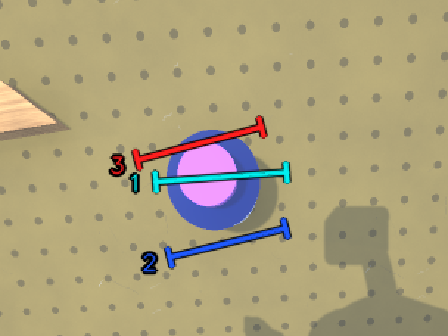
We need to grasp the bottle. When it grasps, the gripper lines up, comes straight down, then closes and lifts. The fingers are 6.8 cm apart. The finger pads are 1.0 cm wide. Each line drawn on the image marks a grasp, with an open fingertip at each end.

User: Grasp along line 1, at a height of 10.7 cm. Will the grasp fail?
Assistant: No.
